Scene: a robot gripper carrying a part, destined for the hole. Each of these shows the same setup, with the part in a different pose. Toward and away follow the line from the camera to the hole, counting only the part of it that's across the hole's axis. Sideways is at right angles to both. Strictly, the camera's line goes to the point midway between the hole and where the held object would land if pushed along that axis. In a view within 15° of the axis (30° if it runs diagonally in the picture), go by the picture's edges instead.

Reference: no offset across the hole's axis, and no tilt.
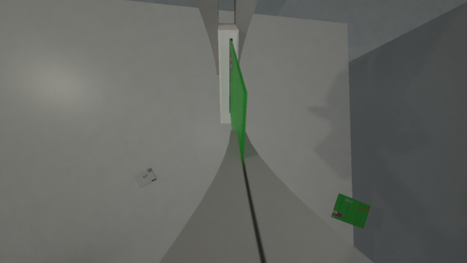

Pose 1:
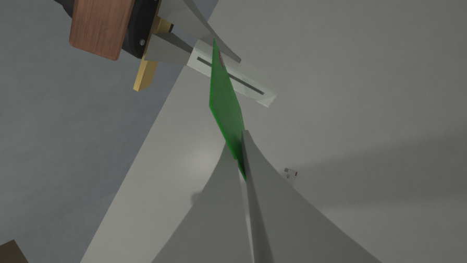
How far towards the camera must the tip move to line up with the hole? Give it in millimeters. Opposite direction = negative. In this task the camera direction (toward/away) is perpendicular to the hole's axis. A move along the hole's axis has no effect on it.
-1.6
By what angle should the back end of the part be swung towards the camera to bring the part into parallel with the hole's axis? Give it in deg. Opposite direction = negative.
2
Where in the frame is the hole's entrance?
[232, 77]
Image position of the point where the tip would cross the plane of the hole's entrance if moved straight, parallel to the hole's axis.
[228, 75]

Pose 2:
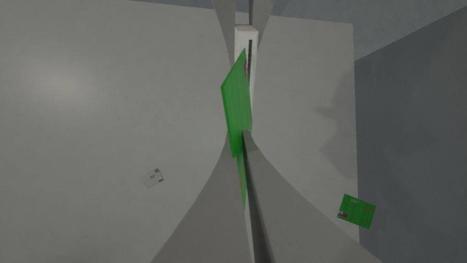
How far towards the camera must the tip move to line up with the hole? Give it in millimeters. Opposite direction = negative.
3.2
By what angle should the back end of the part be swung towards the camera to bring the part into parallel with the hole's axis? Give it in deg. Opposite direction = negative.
-7
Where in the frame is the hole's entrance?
[248, 81]
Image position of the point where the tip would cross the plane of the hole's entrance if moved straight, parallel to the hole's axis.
[247, 85]

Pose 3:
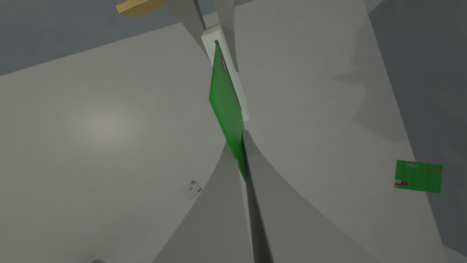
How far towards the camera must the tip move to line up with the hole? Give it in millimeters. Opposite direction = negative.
0.6
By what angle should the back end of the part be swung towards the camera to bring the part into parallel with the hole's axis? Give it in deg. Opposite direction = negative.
0
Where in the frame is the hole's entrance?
[229, 79]
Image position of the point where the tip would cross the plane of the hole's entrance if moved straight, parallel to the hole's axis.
[230, 80]

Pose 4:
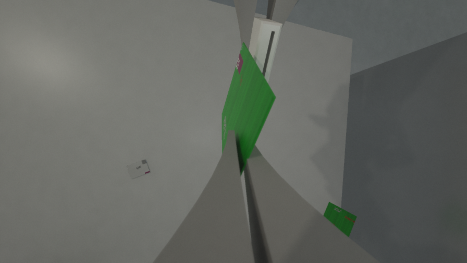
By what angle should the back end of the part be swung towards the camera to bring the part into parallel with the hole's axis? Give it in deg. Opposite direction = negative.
0
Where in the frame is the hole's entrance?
[263, 74]
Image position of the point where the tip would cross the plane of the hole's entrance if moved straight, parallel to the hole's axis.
[231, 81]

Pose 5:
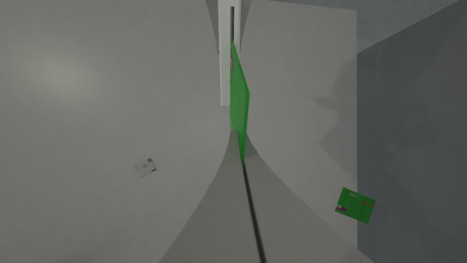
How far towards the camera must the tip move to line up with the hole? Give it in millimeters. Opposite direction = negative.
17.3
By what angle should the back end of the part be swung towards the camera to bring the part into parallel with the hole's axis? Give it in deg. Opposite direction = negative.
-1
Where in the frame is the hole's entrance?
[231, 55]
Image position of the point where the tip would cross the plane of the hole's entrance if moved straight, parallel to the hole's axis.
[231, 81]

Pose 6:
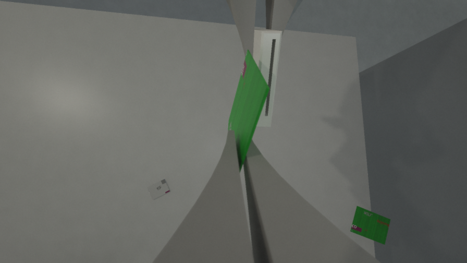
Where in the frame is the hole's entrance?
[269, 81]
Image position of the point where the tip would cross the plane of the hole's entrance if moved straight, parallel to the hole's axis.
[237, 88]

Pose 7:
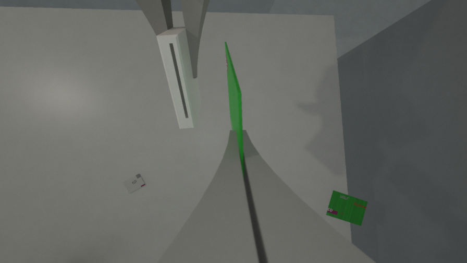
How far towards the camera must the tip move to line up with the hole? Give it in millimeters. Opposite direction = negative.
-11.3
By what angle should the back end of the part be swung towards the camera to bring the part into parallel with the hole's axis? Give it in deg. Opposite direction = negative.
-1
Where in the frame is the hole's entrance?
[179, 84]
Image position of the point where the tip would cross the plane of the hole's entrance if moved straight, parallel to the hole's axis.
[228, 81]
